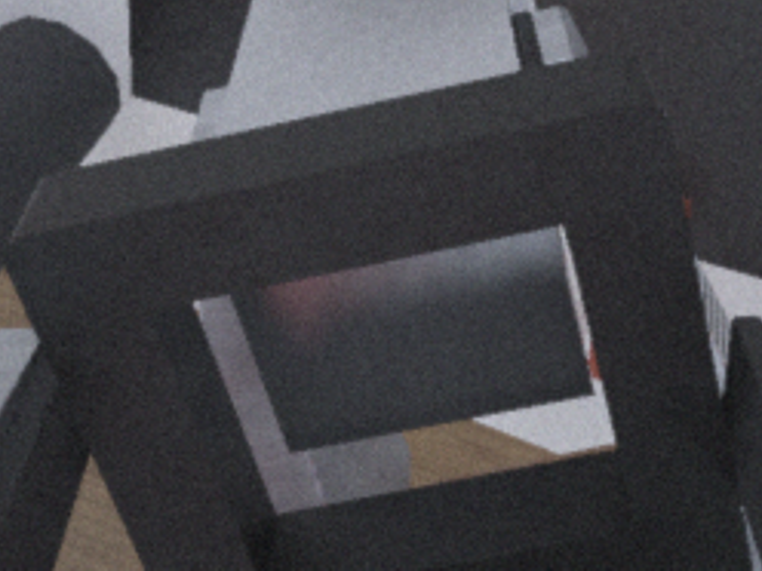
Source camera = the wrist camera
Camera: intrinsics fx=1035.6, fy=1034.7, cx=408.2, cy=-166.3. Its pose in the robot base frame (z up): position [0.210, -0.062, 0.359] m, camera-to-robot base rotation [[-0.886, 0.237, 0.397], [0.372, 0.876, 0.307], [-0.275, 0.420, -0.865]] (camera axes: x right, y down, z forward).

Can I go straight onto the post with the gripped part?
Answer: Yes. It's lined up and straight, so slide it straight on.
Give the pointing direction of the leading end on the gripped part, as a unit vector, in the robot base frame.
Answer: [0.31, 0.00, -0.95]
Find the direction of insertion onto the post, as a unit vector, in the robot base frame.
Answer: [0.30, 0.00, -0.95]
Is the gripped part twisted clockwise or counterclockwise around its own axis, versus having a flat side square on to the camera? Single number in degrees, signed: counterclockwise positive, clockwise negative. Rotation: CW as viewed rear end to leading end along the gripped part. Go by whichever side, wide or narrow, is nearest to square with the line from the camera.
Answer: 13
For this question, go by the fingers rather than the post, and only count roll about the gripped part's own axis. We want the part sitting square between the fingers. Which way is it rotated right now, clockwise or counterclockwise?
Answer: Right now it's rotated counterclockwise, by 13°.
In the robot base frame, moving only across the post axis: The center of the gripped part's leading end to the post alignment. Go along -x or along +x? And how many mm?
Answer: 0 mm
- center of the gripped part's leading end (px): [403, 349]
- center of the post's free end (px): [403, 303]
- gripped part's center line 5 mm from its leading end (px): [404, 416]
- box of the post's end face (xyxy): [195, 133, 595, 453]
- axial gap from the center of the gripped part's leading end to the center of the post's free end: 4 mm
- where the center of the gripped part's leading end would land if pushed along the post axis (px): [403, 303]
